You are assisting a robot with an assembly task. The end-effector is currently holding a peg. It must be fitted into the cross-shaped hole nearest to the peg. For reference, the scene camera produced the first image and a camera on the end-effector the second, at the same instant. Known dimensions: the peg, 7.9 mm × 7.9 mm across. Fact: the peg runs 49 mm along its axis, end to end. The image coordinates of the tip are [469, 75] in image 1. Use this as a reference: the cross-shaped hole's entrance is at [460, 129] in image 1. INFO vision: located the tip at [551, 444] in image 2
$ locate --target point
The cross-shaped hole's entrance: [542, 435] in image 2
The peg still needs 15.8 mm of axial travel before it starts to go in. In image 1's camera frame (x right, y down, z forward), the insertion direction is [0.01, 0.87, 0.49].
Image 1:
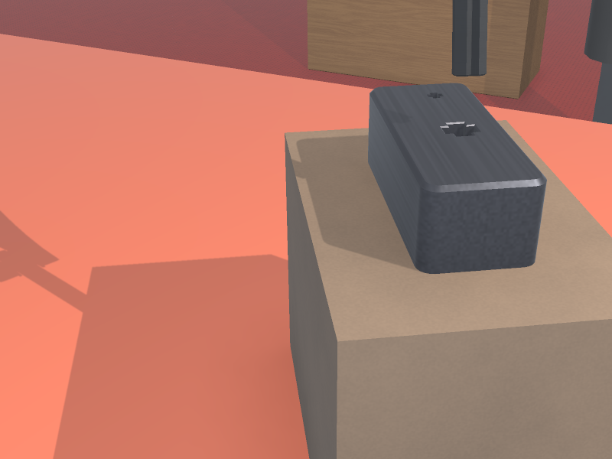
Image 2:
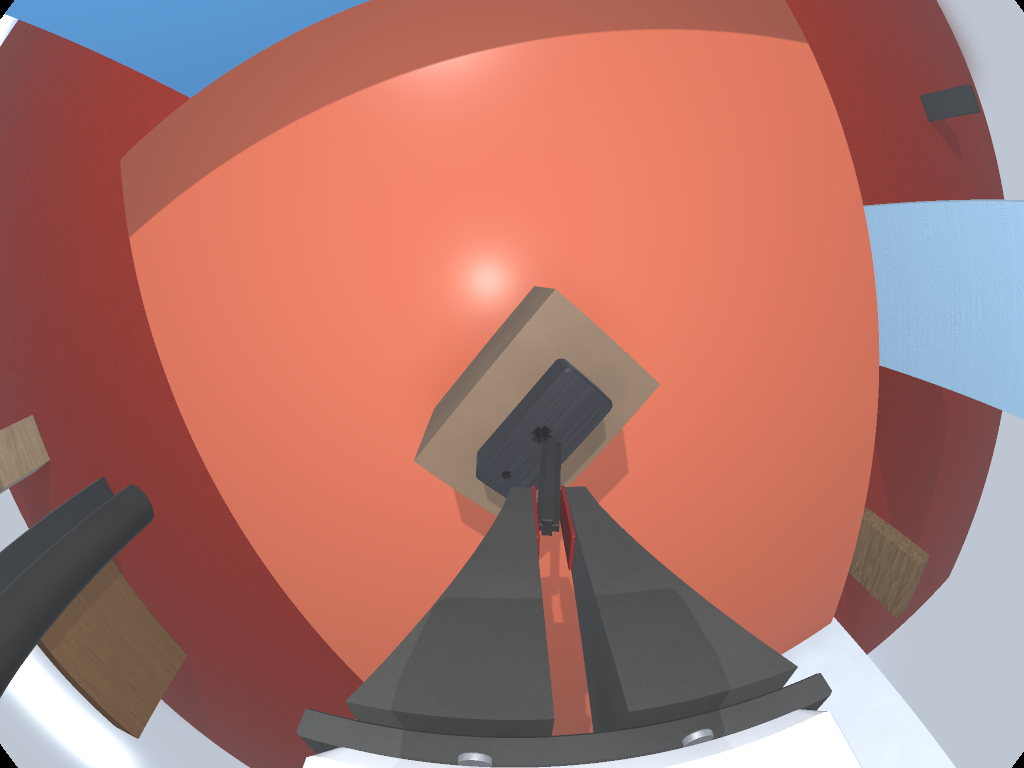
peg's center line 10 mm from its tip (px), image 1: [469, 34]
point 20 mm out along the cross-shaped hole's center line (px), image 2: [548, 454]
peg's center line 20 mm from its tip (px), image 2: [550, 474]
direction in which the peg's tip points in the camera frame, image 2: [0.11, -0.44, 0.89]
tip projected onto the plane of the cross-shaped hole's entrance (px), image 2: [546, 430]
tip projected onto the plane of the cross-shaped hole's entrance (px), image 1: [463, 133]
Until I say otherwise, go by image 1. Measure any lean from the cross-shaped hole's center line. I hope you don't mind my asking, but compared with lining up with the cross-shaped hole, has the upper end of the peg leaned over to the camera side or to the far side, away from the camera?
Far side
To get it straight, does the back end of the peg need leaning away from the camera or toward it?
Toward the camera
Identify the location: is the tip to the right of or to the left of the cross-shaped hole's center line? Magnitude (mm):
1.0 mm right
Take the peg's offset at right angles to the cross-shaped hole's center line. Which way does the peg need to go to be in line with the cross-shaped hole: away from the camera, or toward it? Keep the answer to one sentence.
It needs to go away from the camera.
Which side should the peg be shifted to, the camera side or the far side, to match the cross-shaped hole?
The far side, 3.0 mm.
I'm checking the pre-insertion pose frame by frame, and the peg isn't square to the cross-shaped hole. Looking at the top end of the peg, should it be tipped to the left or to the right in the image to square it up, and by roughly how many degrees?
To the right, about 4°
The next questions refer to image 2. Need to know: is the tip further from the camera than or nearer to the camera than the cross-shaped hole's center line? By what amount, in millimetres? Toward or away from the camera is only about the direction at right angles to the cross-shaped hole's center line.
1.6 mm nearer
